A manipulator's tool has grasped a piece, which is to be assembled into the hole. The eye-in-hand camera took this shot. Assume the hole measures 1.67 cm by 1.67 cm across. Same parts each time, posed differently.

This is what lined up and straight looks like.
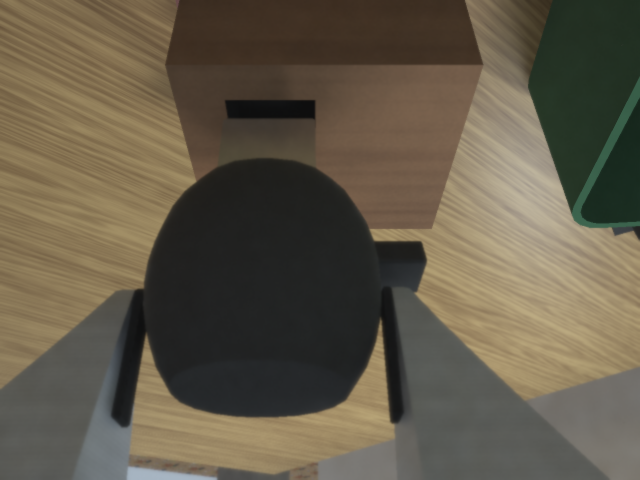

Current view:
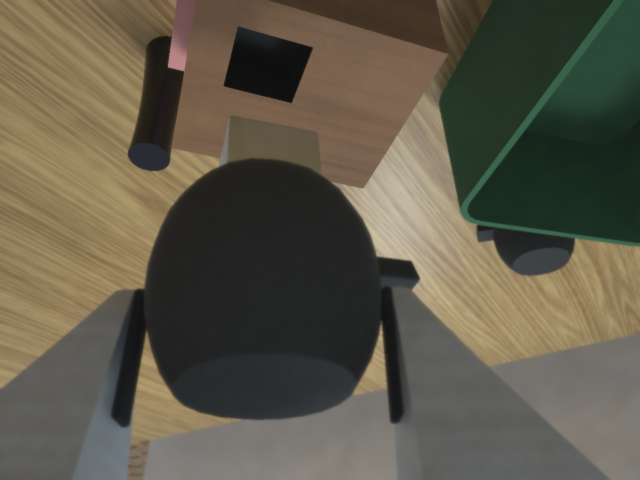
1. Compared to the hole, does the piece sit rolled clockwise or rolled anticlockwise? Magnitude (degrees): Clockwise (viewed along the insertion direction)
1.8 deg anticlockwise
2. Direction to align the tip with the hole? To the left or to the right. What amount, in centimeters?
0.07 cm left
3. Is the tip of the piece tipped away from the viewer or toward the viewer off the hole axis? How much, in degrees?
2.4 deg away
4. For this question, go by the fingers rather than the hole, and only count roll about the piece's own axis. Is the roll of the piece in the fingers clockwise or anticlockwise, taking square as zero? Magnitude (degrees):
16.3 deg clockwise
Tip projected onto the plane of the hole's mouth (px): (270, 59)

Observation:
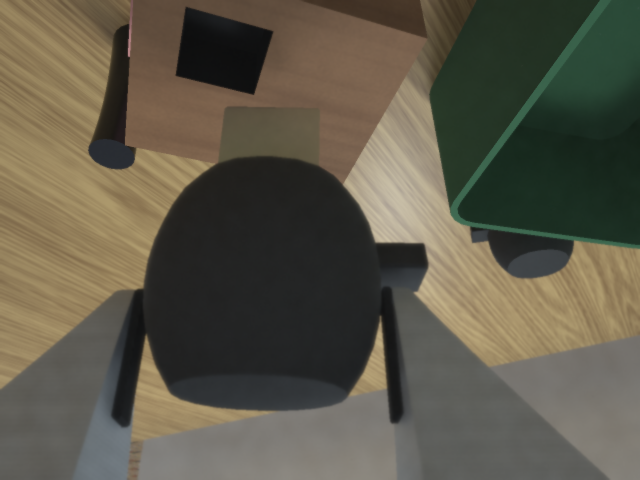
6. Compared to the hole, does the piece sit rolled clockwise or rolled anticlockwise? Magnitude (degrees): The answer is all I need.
18.0 deg anticlockwise
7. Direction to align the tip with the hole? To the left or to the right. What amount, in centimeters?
1.13 cm left
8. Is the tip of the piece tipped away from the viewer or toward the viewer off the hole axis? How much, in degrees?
6.2 deg toward
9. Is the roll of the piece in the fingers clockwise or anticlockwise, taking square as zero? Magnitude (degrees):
0.1 deg anticlockwise
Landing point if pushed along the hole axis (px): (278, 68)

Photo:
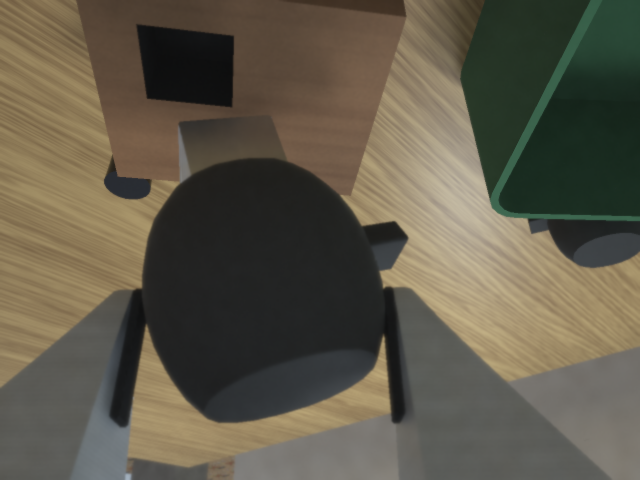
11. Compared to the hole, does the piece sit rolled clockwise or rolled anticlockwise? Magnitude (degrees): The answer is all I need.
2.6 deg clockwise
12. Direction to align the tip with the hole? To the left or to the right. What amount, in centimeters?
0.83 cm left
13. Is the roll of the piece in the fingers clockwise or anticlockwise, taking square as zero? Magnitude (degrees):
10.9 deg clockwise
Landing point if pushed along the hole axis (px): (227, 105)

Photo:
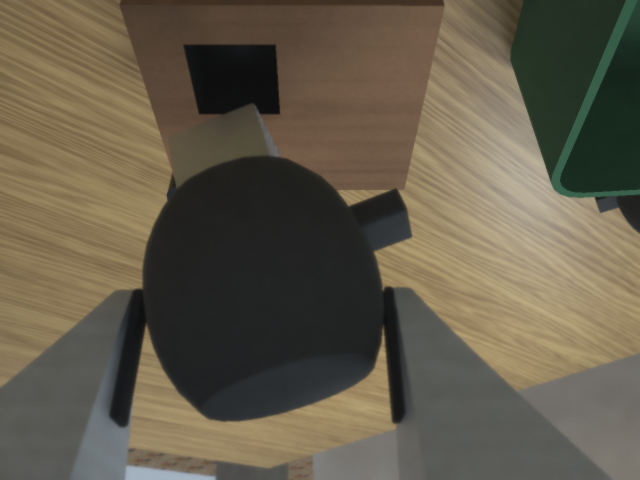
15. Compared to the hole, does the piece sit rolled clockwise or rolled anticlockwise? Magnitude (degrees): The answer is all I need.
15.2 deg anticlockwise
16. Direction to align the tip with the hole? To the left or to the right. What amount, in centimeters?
0.01 cm right
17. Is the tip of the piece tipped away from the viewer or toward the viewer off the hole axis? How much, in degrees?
0.8 deg toward
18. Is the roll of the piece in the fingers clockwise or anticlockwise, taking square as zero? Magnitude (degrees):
14.7 deg anticlockwise
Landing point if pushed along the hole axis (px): (232, 100)
